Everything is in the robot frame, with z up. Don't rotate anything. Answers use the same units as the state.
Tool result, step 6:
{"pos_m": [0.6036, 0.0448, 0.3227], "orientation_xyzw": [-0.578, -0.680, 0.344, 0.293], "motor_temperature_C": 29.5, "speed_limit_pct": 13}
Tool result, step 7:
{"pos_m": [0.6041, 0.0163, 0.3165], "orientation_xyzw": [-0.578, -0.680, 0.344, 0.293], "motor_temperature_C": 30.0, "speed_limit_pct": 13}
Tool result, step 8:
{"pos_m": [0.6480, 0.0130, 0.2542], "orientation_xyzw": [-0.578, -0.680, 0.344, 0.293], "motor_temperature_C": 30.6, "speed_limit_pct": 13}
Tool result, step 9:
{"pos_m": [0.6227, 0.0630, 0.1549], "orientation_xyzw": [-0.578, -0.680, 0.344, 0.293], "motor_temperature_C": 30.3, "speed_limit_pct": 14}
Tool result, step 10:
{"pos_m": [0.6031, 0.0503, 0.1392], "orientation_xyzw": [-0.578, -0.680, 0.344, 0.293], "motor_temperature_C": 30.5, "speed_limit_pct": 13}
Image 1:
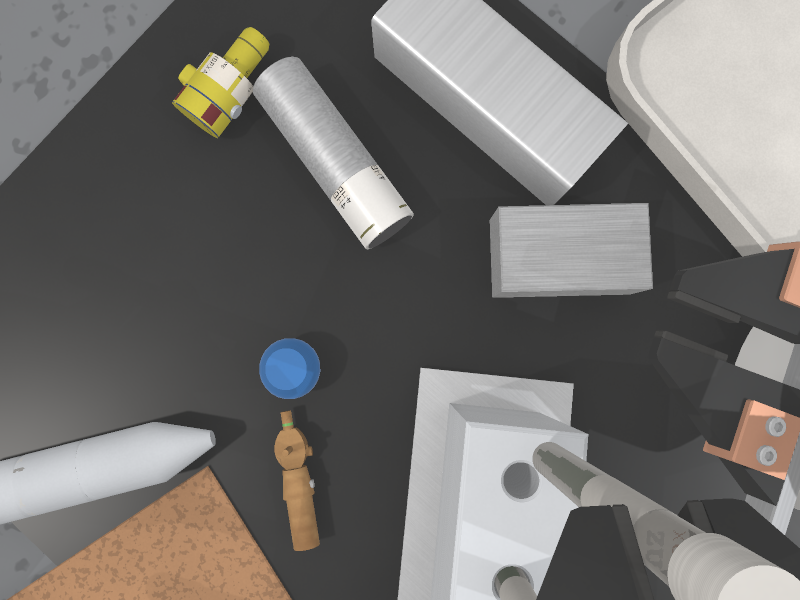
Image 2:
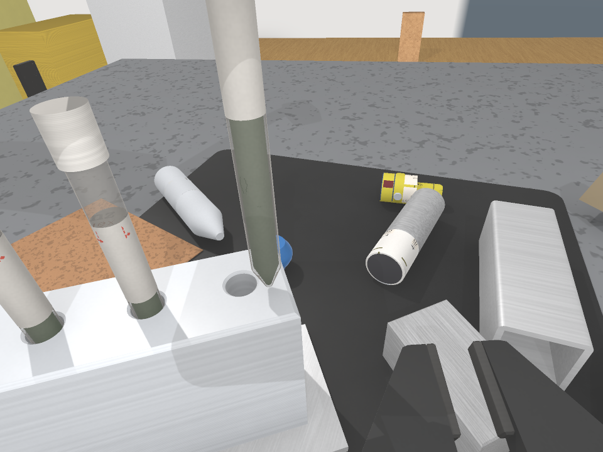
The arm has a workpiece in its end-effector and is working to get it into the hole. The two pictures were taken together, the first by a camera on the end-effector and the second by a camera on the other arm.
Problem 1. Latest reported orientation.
[-0.578, -0.680, 0.344, 0.293]
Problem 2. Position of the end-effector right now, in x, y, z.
[0.6031, 0.0503, 0.1392]
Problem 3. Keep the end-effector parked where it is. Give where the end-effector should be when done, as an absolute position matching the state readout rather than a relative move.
[0.6031, 0.0503, 0.1392]
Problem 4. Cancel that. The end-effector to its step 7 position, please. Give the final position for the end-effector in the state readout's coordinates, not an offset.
[0.6041, 0.0163, 0.3165]
